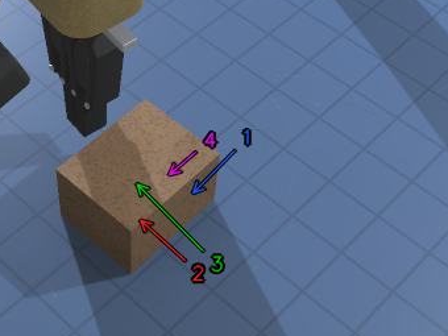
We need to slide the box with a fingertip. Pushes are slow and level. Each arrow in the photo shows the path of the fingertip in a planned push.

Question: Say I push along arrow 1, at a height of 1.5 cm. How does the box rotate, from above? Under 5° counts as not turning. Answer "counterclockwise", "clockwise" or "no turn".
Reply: clockwise
